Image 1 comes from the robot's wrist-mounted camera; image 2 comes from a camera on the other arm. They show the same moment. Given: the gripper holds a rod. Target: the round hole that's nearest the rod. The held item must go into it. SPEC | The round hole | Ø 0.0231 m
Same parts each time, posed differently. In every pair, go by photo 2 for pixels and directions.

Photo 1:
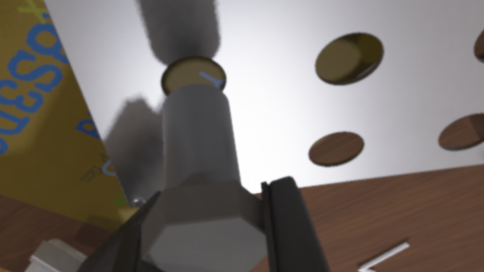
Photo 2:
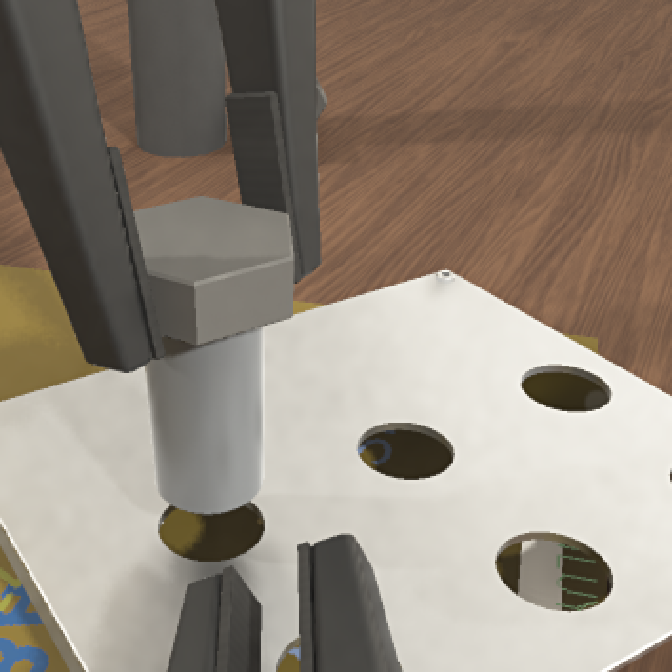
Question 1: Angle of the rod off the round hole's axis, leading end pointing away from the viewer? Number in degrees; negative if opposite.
0
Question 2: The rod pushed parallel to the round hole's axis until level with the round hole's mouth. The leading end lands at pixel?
(211, 524)

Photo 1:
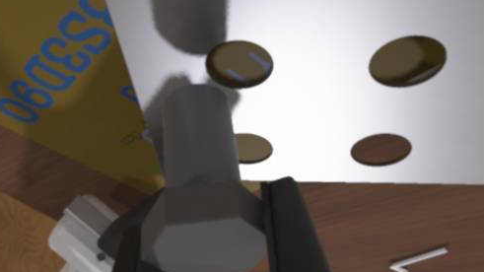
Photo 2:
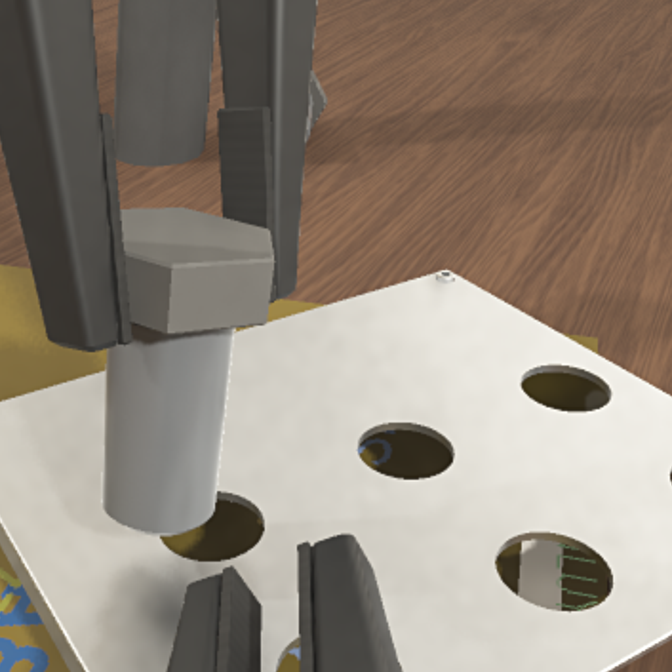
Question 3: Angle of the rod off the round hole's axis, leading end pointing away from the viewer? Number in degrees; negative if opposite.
-8
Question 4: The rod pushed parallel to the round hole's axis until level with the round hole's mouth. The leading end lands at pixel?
(162, 558)

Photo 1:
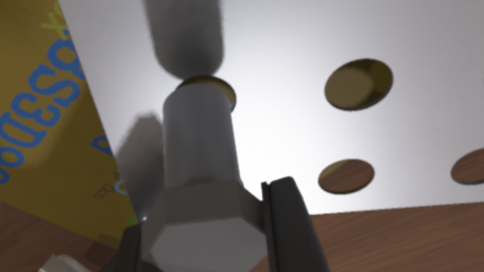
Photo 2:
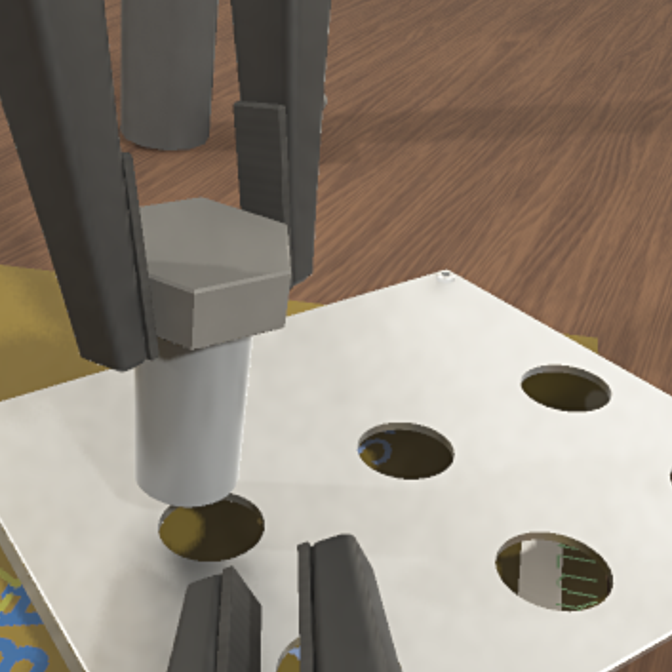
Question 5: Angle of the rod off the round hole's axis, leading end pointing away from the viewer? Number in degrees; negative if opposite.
3
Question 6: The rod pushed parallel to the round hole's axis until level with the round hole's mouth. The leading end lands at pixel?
(188, 511)
